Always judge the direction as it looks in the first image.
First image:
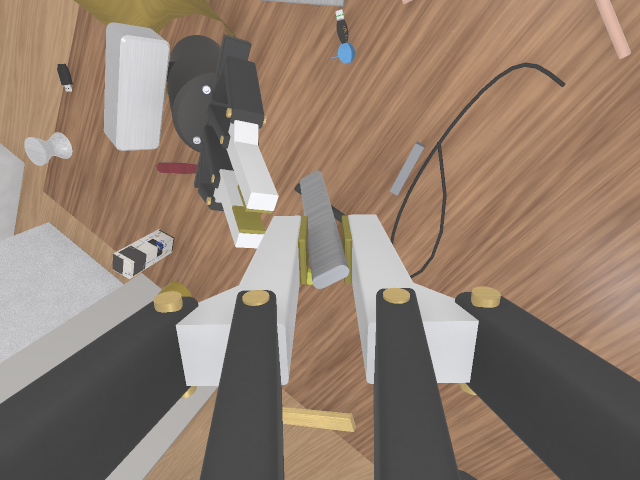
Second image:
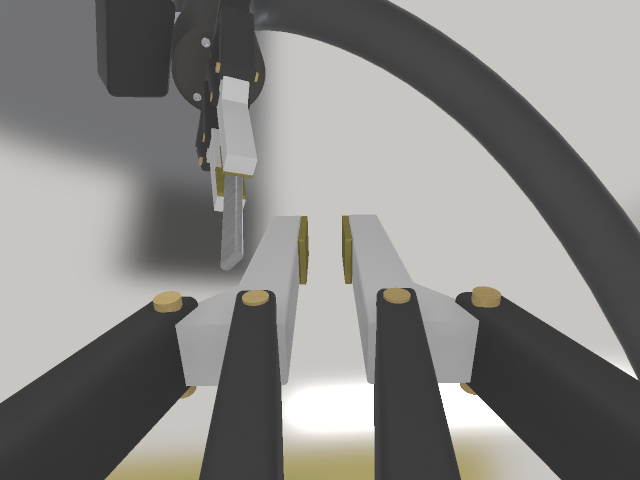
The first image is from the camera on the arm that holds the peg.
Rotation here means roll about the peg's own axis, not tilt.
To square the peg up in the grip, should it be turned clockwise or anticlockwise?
Clockwise

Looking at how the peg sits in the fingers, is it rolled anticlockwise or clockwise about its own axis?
Anticlockwise
